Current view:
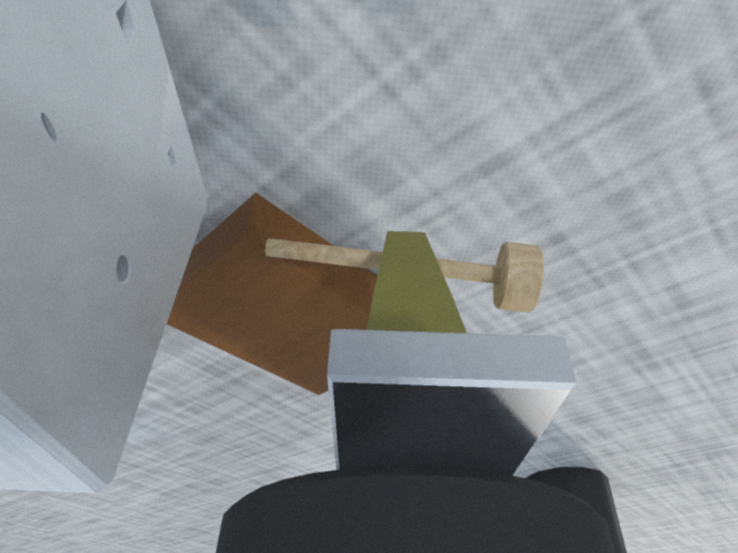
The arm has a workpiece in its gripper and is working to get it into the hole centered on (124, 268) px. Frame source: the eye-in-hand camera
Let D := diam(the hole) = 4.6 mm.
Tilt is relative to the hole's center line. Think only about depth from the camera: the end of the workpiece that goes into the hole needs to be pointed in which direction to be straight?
Toward the camera
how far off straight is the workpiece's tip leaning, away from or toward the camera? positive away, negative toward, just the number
+3.9°
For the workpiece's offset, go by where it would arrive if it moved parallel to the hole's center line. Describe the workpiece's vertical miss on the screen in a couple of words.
Too far up
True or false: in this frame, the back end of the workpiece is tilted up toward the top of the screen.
False
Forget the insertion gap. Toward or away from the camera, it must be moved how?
Toward the camera
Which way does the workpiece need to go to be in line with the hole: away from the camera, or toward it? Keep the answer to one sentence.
It needs to go toward the camera.
